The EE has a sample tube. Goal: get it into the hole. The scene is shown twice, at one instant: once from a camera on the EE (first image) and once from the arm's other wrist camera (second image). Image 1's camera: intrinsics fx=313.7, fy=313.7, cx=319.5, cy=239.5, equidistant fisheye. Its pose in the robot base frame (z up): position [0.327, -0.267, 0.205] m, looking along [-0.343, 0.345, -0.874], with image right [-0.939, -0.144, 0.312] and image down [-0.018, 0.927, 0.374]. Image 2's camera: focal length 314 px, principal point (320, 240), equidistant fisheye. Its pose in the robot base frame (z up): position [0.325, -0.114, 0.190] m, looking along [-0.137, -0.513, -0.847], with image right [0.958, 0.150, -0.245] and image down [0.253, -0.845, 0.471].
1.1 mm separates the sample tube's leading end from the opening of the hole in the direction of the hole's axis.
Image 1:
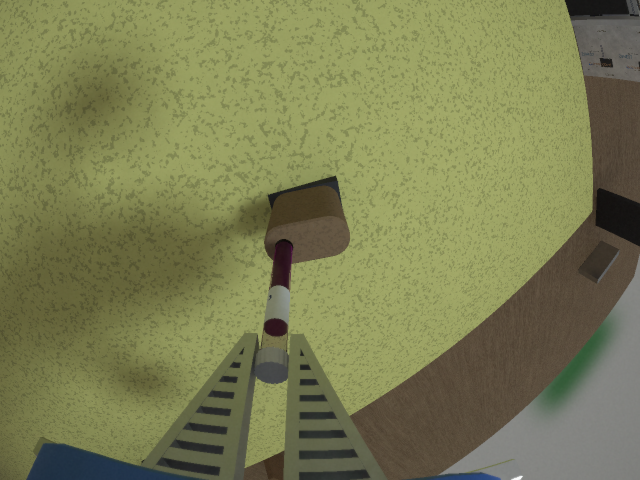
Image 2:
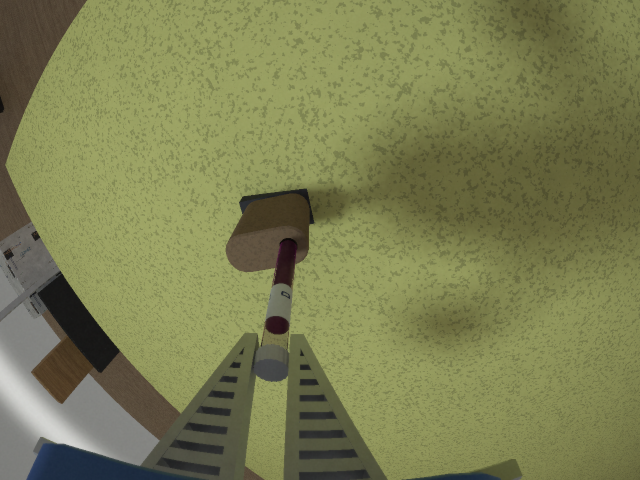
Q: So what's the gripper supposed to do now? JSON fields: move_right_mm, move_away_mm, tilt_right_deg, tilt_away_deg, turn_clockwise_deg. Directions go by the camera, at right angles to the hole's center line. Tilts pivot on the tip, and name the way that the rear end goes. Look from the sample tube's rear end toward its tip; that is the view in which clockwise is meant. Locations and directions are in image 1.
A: {"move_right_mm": -0.1, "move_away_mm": 0.0, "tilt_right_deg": 0, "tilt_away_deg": 0, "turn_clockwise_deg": 0}
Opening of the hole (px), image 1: (284, 247)
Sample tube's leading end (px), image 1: (284, 248)
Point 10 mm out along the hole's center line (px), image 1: (283, 256)
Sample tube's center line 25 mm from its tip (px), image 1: (281, 274)
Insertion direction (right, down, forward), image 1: [-0.05, -0.44, 0.90]
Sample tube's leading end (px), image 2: (288, 247)
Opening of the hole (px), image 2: (288, 246)
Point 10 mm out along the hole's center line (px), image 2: (287, 255)
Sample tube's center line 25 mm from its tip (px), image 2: (284, 272)
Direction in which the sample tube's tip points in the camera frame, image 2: [-0.02, -0.44, 0.90]
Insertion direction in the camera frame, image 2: [-0.02, -0.44, 0.90]
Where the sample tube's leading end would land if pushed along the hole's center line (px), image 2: (288, 246)
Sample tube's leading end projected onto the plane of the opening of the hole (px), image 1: (284, 247)

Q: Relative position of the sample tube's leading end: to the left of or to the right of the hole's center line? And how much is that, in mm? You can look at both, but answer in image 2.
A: 0 mm
